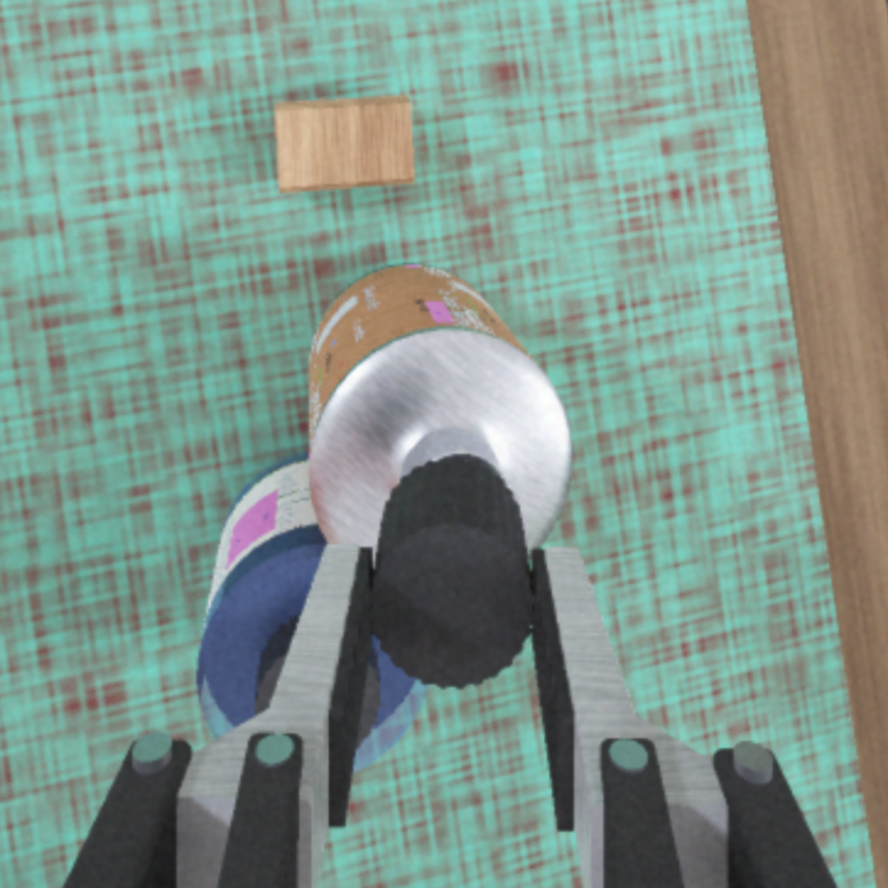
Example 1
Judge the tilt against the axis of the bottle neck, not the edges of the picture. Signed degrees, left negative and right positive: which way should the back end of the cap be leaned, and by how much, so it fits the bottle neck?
+9.7°
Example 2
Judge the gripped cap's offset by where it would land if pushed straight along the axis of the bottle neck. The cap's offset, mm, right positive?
-2.8 mm
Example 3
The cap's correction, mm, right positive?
2.8 mm
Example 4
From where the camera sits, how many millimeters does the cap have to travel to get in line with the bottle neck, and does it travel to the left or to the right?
2.8 mm, to the right
